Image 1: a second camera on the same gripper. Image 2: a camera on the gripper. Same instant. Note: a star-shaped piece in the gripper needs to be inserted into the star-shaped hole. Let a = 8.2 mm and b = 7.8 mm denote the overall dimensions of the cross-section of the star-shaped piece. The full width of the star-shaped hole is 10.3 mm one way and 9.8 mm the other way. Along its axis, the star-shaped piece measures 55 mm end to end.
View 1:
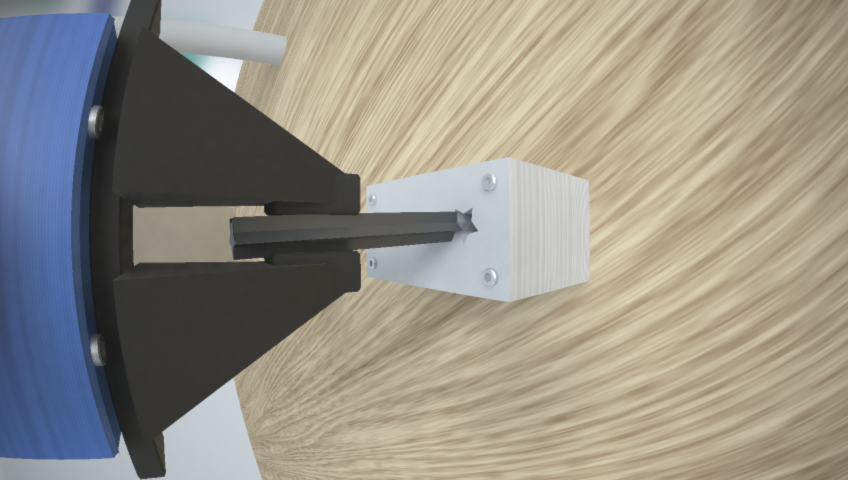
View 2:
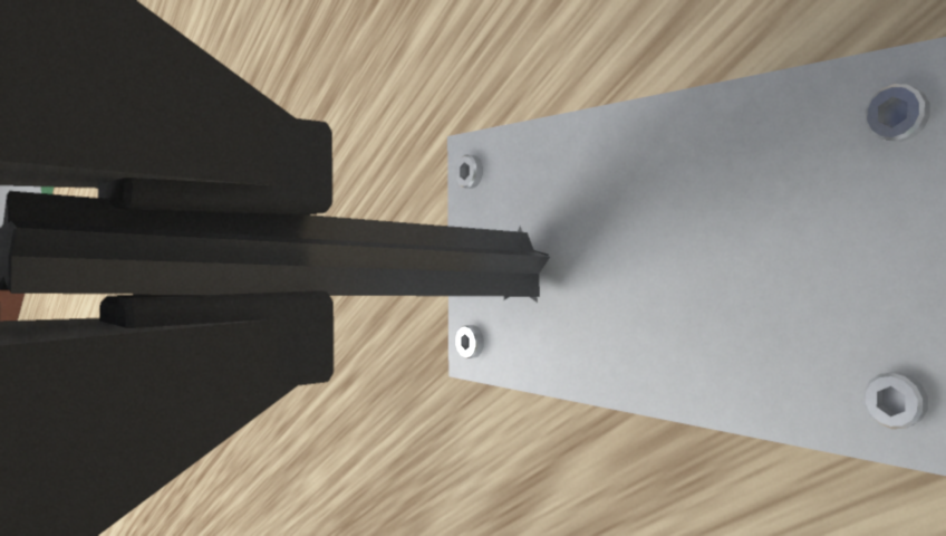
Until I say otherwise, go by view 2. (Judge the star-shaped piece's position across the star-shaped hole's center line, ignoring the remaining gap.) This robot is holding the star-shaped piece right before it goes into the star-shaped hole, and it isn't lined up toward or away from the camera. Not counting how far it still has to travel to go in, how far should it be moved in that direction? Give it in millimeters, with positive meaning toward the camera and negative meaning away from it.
-2.9 mm
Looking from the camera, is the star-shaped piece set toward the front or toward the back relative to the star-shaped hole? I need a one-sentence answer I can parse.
It is set toward the front.
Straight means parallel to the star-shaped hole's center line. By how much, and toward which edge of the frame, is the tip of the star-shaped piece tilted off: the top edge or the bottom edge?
3° toward the bottom edge
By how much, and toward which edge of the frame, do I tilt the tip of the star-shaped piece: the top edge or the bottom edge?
3° toward the top edge
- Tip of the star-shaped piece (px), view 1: [451, 225]
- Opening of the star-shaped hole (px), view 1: [463, 224]
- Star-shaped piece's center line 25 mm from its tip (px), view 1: [370, 229]
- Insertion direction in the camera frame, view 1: [0.77, -0.02, 0.63]
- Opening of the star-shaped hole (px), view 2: [520, 267]
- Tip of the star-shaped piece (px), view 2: [527, 267]
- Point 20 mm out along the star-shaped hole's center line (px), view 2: [387, 270]
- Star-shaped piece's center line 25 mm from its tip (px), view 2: [349, 260]
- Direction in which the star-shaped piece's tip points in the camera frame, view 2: [0.77, 0.03, 0.64]
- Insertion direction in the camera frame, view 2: [0.77, -0.02, 0.64]
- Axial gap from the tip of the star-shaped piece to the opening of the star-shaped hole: 1.5 mm
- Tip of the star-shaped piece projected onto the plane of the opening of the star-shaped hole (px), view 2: [536, 267]
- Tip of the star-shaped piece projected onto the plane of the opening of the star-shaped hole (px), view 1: [455, 225]
